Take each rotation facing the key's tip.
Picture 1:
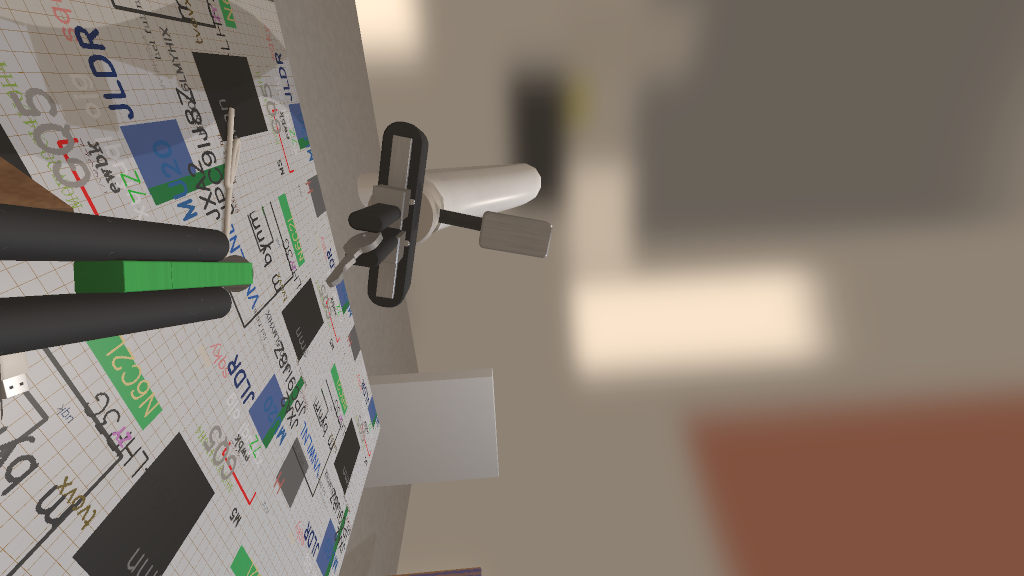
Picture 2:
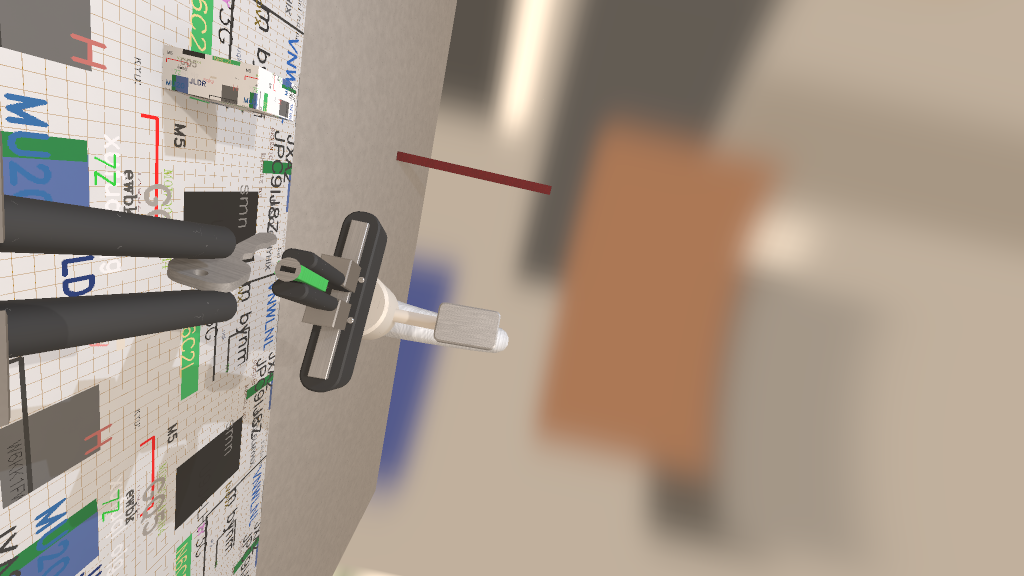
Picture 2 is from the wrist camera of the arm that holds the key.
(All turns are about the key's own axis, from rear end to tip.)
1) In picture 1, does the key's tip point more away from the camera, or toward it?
Toward
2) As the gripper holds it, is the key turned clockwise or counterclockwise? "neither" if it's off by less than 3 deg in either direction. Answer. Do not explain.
Counterclockwise
